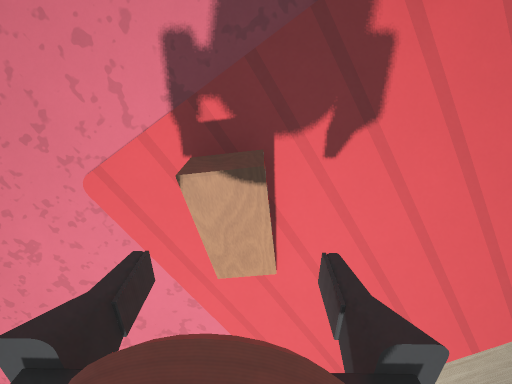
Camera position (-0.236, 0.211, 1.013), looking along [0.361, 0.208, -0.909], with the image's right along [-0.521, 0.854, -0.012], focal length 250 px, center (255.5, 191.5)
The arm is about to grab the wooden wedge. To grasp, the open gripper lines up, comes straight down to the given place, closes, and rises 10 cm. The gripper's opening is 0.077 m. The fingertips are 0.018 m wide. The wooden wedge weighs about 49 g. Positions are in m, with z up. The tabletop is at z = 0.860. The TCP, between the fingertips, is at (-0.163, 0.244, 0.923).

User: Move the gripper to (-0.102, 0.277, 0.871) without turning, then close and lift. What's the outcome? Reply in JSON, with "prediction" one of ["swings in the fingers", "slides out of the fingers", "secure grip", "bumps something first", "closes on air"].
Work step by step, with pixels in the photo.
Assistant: Open fingertips: (191, 290) and (291, 291)
Their height above the table: 0.011 m
Way in: clear.
Between the pads: nothing. They close 0.007 m short of it.
Answer: {"prediction": "closes on air"}
